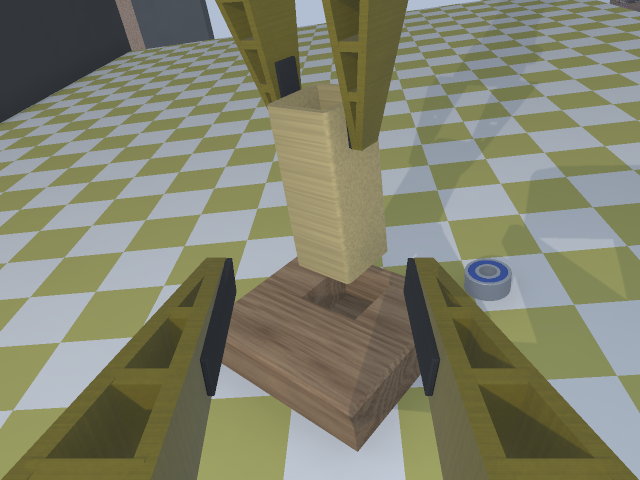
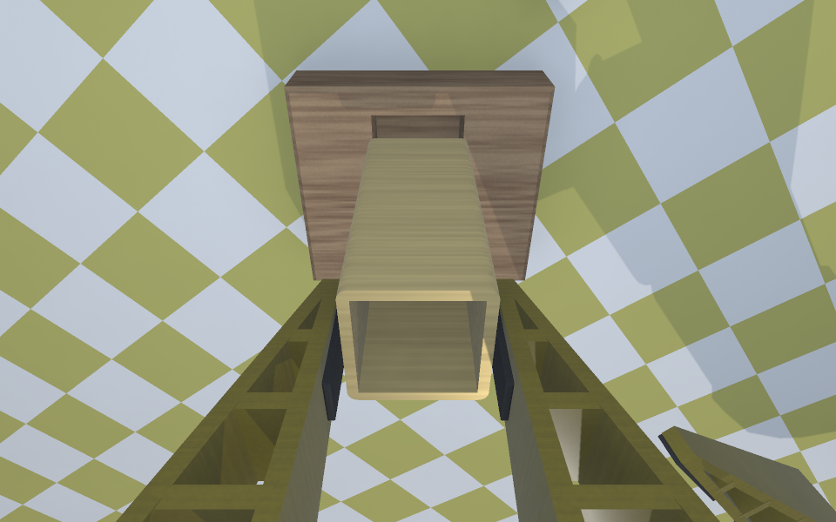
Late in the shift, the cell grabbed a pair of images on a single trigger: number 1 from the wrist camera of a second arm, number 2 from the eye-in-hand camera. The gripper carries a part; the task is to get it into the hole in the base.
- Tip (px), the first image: (343, 257)
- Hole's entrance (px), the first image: (347, 290)
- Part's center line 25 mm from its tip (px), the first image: (336, 208)
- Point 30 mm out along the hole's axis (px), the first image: (340, 236)
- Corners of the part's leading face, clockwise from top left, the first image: (296, 264), (338, 233), (389, 249), (348, 285)
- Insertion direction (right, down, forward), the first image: [0.14, 0.84, 0.52]
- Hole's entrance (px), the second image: (417, 159)
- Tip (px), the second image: (417, 183)
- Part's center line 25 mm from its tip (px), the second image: (417, 224)
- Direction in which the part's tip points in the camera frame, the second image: [0.00, -0.58, 0.82]
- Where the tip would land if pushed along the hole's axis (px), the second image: (417, 159)
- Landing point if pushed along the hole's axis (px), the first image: (347, 290)
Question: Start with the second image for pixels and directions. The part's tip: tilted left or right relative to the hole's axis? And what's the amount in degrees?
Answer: 0.0 degrees
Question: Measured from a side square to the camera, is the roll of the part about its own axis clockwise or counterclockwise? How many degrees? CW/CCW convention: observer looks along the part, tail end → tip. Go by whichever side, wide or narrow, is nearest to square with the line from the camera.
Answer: 0.0 degrees
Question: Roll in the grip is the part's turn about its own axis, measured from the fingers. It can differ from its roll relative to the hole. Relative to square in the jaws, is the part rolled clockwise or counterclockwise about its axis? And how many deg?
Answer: 0.0 degrees
